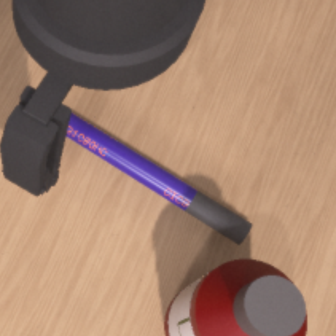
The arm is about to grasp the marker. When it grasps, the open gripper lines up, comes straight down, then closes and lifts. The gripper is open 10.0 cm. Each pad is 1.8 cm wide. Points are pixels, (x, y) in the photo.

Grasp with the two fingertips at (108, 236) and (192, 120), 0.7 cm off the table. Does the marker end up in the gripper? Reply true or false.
true
